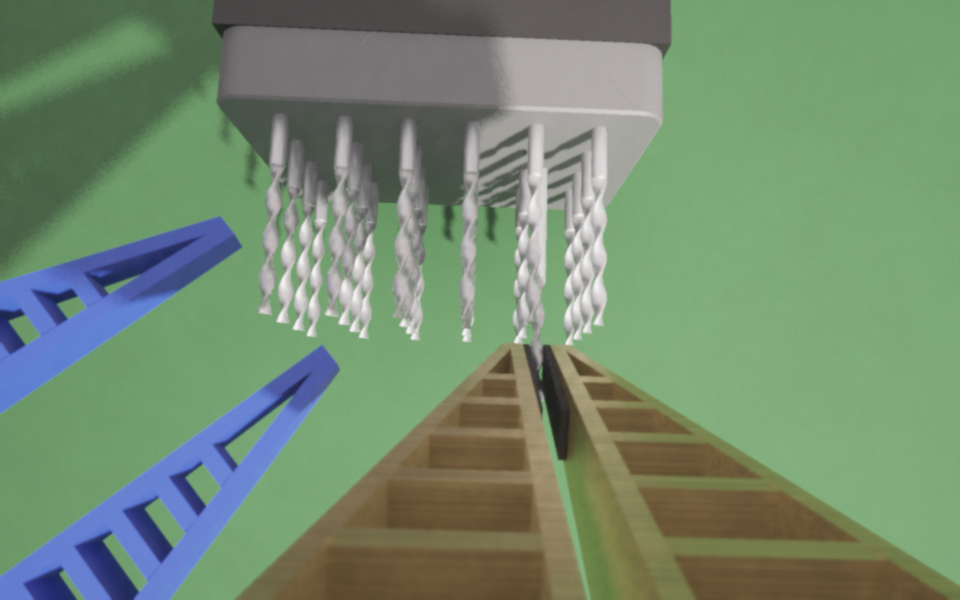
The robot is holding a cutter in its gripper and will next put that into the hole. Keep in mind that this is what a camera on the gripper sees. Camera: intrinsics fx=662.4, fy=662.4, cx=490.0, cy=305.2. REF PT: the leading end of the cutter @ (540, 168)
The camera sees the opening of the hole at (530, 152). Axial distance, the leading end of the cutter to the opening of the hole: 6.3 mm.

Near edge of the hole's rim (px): (530, 149)
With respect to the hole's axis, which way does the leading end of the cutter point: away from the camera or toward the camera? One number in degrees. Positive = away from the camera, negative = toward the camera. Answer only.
0.0
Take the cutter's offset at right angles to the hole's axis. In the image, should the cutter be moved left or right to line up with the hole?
Left
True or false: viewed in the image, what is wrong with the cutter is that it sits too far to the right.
True
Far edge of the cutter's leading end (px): (539, 171)
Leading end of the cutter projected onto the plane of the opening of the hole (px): (540, 143)
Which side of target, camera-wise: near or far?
Near.
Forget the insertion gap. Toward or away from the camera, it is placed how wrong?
Too much toward the camera
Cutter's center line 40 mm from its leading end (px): (536, 336)
